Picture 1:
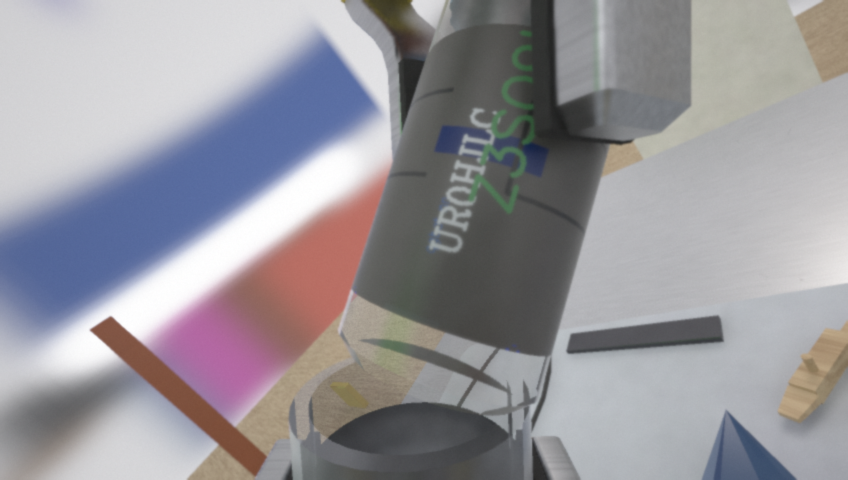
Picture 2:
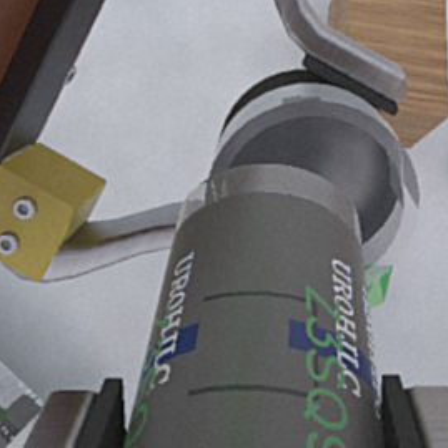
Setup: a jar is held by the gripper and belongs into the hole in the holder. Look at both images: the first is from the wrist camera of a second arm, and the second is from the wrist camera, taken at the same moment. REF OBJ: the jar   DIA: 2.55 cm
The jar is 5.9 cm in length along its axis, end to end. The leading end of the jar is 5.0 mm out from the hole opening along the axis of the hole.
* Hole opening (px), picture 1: (410, 387)
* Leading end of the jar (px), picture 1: (432, 370)
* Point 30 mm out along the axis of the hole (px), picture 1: (399, 177)
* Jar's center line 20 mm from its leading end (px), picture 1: (477, 220)
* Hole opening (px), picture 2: (312, 204)
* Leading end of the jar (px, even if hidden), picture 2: (269, 220)
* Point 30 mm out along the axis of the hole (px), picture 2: (332, 333)
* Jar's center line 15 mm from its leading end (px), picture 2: (263, 315)
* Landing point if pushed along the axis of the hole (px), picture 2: (269, 205)
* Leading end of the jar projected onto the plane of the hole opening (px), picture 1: (433, 408)

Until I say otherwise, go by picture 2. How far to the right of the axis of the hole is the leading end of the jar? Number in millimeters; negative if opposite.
-7

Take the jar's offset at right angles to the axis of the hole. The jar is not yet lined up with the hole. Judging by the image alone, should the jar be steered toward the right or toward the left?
Toward the right

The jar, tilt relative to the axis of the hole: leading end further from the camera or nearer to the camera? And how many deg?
21° nearer

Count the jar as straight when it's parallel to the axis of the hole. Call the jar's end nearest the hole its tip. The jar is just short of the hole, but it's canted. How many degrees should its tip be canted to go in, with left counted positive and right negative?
+4°

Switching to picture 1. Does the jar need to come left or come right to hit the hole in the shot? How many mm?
Left, 3 mm
